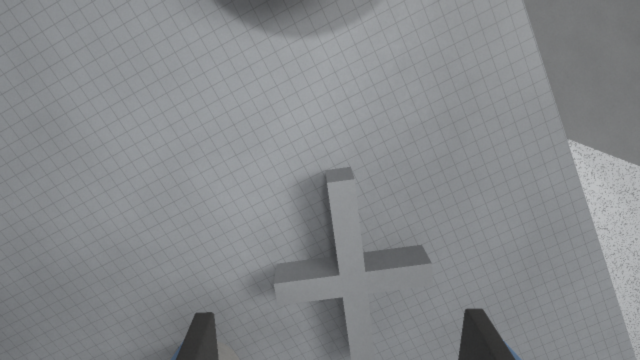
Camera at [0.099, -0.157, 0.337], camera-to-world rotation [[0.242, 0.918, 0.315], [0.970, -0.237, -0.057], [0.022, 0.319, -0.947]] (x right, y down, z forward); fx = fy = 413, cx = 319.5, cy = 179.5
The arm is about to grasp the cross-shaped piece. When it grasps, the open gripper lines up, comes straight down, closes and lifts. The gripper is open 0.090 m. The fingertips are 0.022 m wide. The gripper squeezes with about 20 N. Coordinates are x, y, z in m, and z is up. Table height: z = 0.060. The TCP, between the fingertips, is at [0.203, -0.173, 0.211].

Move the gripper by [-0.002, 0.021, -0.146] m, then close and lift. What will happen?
It's held firmly, and lifts cleanly.

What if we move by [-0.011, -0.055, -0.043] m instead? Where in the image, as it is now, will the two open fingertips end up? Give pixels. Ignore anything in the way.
[117, 282] and [310, 280]

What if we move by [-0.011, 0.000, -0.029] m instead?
[224, 273] and [433, 271]

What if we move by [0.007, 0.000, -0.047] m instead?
[242, 284] and [429, 282]
